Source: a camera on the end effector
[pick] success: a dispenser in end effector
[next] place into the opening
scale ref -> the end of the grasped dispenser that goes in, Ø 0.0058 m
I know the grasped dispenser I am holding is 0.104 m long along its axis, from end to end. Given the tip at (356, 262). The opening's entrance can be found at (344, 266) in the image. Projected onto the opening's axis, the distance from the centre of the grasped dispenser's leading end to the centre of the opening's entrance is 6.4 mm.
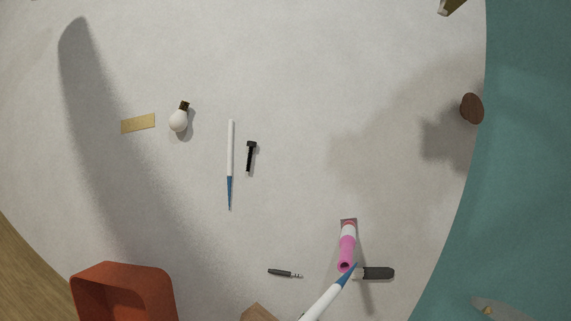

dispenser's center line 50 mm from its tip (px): (328, 296)
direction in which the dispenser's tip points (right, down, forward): [0.53, 0.01, 0.85]
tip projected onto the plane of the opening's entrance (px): (356, 259)
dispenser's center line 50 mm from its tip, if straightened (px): (356, 299)
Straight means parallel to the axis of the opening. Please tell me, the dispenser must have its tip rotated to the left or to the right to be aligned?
To the left.
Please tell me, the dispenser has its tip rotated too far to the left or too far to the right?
Too far to the right.
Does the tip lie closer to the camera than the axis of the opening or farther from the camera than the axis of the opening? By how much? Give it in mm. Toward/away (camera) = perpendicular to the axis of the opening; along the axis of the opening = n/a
closer, 5.5 mm
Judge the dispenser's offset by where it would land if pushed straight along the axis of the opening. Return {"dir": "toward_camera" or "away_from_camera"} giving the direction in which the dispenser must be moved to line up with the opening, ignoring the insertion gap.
{"dir": "away_from_camera"}
